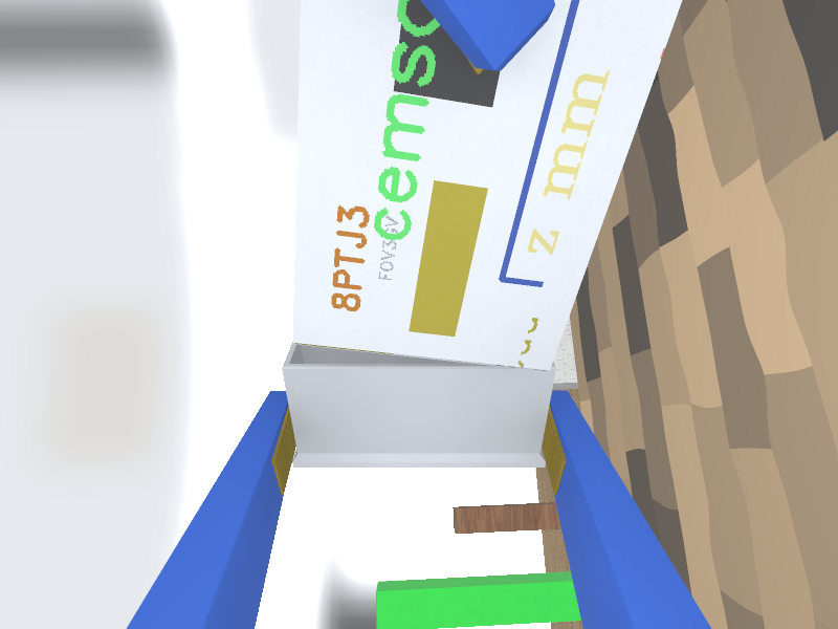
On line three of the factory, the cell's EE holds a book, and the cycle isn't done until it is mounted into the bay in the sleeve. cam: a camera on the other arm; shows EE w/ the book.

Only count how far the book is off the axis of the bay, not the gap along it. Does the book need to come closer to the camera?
No.

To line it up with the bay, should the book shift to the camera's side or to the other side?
the other side

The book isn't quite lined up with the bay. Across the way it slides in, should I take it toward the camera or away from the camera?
away

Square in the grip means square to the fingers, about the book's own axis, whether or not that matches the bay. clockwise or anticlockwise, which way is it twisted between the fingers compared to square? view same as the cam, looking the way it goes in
clockwise

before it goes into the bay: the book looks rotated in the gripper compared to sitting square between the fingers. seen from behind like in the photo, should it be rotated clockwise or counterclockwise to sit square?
counterclockwise

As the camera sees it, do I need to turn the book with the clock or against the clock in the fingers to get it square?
against

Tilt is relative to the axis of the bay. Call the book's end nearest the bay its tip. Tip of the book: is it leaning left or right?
Left.

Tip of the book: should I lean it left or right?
Right.

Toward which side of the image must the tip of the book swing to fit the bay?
Right

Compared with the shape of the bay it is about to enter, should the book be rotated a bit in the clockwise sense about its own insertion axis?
Yes

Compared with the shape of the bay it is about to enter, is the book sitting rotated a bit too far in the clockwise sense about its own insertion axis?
No

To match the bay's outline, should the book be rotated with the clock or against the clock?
with

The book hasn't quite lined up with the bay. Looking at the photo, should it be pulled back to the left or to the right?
It should be pulled back to the left.

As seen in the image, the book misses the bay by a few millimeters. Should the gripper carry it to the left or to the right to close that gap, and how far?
To the left, 1 mm
